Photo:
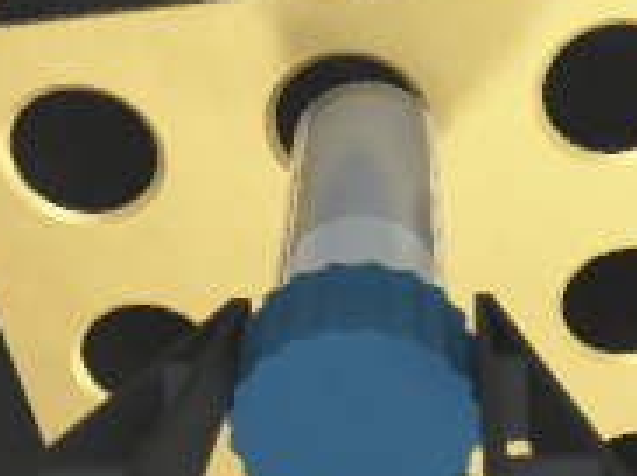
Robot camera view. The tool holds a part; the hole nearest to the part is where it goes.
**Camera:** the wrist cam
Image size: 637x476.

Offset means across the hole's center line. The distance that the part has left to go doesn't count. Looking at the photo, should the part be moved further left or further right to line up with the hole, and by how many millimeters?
Further left, 4 mm

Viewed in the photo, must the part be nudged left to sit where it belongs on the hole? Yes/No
Yes

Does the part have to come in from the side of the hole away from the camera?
Yes

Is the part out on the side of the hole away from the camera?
Yes

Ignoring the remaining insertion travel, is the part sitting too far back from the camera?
Yes.
